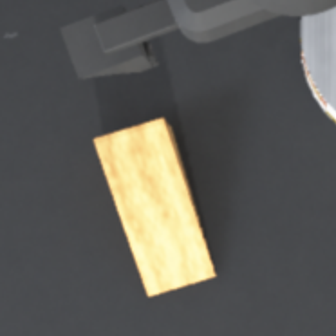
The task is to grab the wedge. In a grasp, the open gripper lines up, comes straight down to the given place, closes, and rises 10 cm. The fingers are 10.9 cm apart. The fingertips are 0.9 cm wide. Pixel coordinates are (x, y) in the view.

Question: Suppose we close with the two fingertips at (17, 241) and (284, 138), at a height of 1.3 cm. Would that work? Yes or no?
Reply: Yes
